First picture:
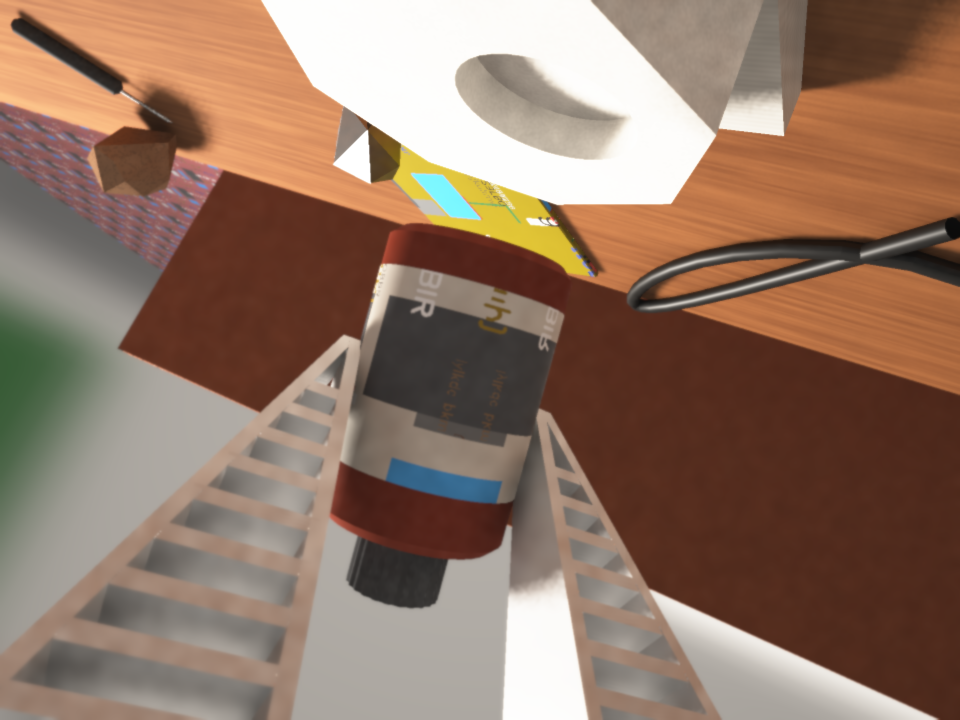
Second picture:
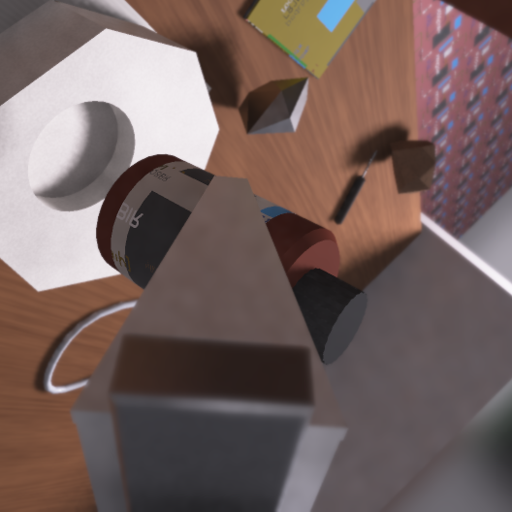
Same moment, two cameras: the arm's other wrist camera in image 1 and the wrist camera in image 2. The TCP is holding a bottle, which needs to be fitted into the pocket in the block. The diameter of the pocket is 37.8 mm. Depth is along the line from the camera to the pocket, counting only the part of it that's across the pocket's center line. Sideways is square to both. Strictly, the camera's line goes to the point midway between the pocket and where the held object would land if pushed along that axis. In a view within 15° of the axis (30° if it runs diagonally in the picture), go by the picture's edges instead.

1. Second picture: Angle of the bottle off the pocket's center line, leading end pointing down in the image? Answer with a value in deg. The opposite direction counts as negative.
6
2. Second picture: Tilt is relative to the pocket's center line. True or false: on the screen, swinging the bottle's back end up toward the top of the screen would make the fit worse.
True
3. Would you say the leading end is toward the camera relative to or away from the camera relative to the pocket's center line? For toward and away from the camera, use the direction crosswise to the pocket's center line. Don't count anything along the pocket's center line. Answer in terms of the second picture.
Away
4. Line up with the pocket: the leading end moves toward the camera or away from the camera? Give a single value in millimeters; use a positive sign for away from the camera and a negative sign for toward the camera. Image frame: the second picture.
-1.1
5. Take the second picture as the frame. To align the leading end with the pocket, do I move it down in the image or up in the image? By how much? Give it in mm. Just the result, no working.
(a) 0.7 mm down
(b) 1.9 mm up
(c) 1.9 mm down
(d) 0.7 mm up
b
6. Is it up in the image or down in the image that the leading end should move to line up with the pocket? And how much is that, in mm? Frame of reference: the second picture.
Up, 1.9 mm
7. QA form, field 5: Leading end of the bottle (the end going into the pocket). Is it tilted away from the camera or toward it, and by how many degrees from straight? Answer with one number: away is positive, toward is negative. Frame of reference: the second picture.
3°
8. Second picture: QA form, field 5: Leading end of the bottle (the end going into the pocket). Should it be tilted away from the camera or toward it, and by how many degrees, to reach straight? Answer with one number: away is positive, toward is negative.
-3°
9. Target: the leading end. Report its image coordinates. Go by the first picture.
x=483, y=250
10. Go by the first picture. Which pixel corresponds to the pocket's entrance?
x=544, y=112
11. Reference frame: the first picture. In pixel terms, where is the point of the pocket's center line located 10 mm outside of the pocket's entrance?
x=527, y=159
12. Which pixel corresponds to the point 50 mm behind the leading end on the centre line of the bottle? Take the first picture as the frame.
x=415, y=502
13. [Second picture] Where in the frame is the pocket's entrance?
x=85, y=158
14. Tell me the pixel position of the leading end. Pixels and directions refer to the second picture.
x=145, y=211
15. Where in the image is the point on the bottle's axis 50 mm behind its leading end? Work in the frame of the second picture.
x=284, y=292
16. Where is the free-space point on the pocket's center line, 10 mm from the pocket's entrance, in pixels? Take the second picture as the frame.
x=104, y=173
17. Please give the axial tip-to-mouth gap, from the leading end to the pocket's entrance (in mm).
30.3 mm
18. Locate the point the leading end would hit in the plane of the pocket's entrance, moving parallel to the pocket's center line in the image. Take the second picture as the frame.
x=84, y=164
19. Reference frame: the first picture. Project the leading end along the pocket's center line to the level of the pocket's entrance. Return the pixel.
x=537, y=106
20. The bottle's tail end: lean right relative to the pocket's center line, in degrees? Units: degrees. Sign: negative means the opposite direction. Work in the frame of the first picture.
5
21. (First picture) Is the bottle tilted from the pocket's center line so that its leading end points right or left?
Left
